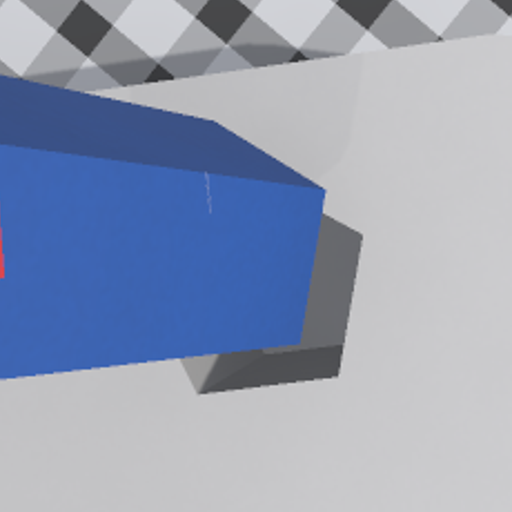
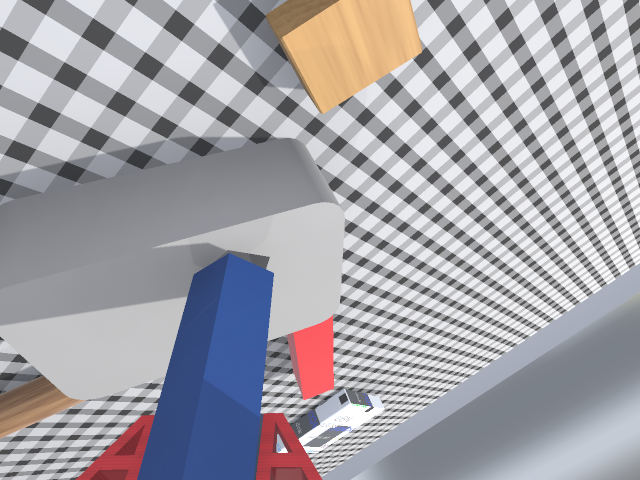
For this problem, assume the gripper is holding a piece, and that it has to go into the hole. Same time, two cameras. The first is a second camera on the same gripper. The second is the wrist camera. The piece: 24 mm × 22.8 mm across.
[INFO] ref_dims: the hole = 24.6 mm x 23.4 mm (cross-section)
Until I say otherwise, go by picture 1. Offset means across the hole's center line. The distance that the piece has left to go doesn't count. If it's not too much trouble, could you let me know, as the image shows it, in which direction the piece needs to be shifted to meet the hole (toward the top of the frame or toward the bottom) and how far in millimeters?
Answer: Toward the bottom of the frame, 4 mm

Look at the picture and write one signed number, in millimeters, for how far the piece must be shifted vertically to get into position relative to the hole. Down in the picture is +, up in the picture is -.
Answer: +4 mm

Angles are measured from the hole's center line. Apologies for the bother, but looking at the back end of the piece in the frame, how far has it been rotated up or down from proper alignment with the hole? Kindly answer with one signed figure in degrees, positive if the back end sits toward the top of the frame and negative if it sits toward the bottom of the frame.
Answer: +8°

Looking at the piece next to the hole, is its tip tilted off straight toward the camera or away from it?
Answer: Its tip is tilted off toward the camera.

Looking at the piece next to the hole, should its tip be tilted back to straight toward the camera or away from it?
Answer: Its tip should be tilted back away from the camera.

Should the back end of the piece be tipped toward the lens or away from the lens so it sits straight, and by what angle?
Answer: Toward the lens, 20°
